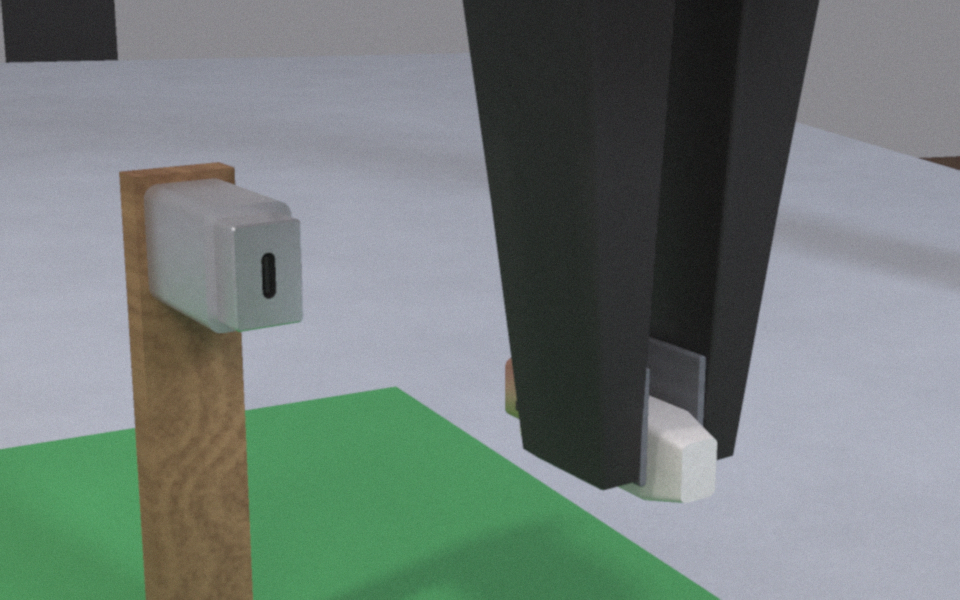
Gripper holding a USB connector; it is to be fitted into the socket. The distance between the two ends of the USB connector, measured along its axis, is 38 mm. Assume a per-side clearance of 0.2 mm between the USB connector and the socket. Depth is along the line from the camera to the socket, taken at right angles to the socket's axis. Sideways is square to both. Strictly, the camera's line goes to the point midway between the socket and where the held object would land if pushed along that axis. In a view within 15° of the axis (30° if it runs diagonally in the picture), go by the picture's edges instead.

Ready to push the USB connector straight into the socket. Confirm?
Yes. It's lined up and straight, so push it straight in.
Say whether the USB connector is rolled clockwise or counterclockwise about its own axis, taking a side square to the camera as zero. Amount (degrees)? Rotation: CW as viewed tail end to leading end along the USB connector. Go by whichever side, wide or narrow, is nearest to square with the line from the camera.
Counterclockwise, 30°
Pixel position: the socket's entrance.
[268, 275]
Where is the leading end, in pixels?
[511, 385]
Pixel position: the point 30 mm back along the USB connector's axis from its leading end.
[652, 449]
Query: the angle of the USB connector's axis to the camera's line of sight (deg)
39°
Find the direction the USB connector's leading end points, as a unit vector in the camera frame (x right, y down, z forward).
[-0.55, -0.21, 0.81]
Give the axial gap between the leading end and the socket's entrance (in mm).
76.3 mm
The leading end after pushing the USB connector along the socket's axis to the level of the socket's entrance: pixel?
[269, 275]
